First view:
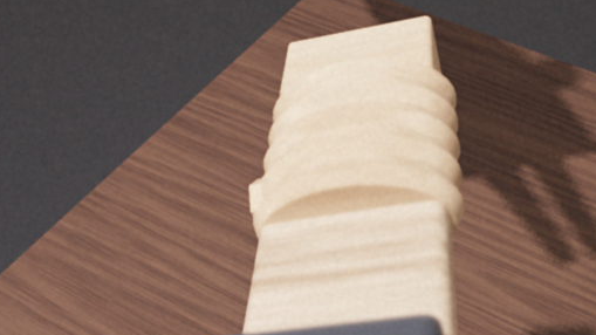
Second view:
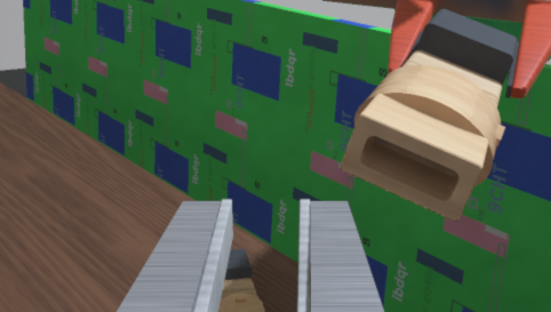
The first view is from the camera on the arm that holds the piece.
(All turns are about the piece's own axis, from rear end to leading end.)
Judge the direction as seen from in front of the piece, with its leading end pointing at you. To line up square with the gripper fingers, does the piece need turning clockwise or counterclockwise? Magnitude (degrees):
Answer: Counterclockwise, 15°

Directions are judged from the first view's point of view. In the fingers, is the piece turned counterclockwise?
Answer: Yes
